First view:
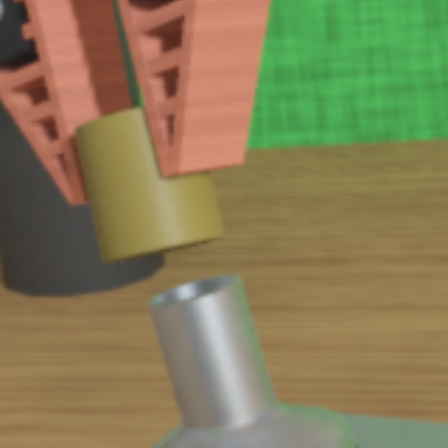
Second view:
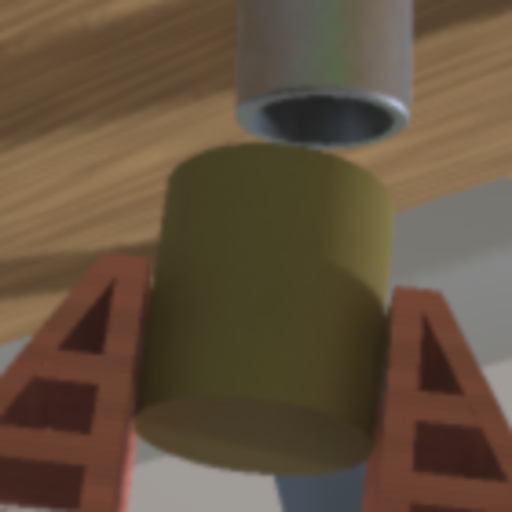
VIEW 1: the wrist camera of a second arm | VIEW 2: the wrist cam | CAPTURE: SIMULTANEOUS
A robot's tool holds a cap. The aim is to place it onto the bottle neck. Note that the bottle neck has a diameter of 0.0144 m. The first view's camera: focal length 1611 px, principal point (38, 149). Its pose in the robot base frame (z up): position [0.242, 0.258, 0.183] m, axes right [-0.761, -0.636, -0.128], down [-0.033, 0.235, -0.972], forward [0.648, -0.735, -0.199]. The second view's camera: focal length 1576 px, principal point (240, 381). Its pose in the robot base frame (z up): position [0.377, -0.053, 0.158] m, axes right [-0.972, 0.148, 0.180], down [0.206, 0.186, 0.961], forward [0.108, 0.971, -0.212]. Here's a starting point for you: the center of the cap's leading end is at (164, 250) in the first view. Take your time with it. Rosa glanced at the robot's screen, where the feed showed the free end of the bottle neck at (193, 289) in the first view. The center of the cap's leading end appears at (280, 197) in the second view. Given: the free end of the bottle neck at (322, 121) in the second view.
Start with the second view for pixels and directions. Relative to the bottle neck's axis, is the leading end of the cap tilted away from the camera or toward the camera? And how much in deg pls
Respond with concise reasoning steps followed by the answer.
If it were straight, the cap would be seen about 73° from end-on
It's seen about 63° from end-on
Its rear end leans 73 - 63 = 10° toward the camera, so its leading end points away from the camera
Answer: Away, 10 deg
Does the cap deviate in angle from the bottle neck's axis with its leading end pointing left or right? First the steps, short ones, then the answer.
Leading end at (280, 197)
20 mm back along its center line: (254, 427)
If it were straight, that would be at (274, 438)
The difference has a component of 19.5 px left
At about 12.71 px/mm, that's 19.5 / 12.71 = 1.5 mm
Its rear end leans asin(1.5 / 20) = 4° that way, so its leading end points right
Answer: Right
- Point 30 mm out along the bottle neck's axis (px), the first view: (136, 97)
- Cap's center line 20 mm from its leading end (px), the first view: (135, 122)
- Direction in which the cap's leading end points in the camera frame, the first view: [0.21, 0.97, -0.11]
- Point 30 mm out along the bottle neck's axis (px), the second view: (315, 483)
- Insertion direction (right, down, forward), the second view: [0.03, -0.98, 0.18]
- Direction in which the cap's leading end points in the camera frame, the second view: [0.11, -0.93, 0.34]
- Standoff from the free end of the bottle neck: 6.5 mm
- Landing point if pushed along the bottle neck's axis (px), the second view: (282, 122)
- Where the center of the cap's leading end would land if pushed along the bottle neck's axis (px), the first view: (176, 291)
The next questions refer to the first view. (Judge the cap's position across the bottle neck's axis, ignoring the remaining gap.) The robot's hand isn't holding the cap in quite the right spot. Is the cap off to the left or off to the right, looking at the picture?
It's off to the left.
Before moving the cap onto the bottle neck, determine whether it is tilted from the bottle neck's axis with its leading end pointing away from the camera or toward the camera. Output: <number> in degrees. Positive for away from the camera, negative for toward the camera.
-10
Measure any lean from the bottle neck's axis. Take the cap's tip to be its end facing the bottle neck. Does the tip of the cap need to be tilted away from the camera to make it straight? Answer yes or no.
yes
